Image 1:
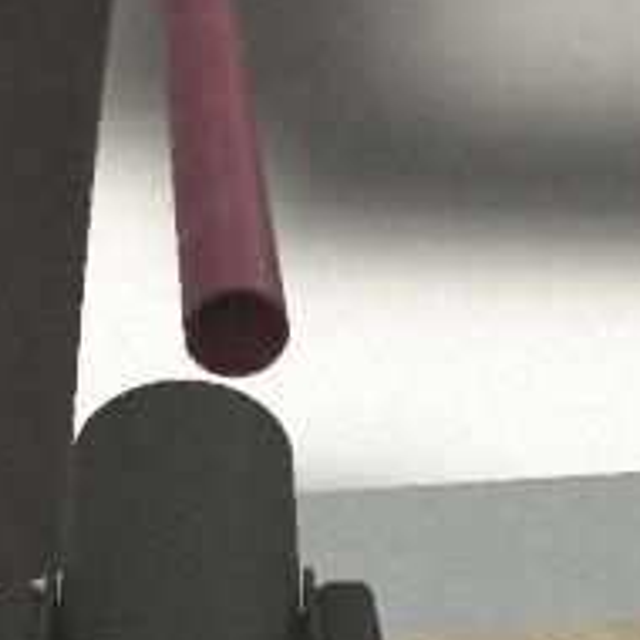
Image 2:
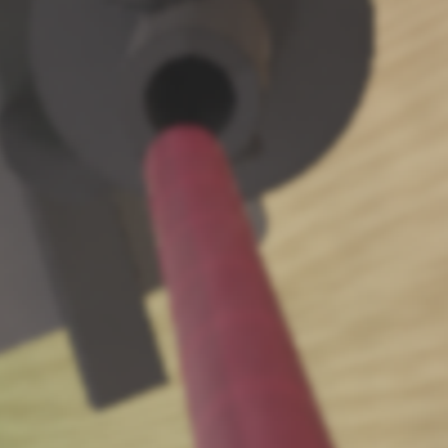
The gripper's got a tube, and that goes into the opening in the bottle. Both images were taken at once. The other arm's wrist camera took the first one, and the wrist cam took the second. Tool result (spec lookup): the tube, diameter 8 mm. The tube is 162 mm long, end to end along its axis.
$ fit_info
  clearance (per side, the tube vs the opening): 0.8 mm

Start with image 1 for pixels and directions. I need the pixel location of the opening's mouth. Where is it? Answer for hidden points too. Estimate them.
(182, 461)

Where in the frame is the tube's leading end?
(236, 333)

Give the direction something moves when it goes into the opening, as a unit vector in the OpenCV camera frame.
[0.05, 0.47, -0.88]

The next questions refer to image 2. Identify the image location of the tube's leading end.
(185, 167)

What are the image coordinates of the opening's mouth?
(190, 100)

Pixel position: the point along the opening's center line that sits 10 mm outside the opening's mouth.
(185, 121)

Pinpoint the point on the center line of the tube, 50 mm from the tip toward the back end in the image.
(213, 267)

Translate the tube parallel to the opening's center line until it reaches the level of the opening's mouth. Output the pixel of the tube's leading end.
(191, 138)

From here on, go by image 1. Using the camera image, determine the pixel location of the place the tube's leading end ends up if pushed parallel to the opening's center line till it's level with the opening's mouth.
(239, 450)

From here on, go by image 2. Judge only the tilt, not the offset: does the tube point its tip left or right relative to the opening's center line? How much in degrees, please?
Left, 5°

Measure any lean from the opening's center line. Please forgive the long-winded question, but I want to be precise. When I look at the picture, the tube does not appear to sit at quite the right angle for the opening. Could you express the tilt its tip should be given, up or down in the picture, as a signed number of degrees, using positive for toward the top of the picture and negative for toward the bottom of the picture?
+4°

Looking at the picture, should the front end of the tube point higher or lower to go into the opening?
higher

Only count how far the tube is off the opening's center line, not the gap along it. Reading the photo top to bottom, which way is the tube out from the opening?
Toward the bottom

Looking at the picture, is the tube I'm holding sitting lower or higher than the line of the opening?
lower

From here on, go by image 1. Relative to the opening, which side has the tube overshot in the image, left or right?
Right

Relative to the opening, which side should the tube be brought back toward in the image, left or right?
Left
